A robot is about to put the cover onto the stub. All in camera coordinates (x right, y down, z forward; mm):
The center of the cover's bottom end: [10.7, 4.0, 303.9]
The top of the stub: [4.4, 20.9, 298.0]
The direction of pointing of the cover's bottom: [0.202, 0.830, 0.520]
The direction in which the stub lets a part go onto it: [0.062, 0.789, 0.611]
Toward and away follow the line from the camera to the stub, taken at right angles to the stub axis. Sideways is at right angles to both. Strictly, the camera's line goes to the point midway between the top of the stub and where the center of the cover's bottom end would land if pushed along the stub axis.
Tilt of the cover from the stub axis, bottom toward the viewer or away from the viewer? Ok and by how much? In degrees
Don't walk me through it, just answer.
toward, 6°
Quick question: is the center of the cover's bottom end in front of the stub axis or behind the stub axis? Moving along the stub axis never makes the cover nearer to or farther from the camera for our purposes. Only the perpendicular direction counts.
behind
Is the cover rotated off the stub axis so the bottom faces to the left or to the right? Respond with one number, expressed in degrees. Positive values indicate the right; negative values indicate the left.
8
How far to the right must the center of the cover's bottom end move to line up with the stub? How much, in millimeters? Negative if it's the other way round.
-7
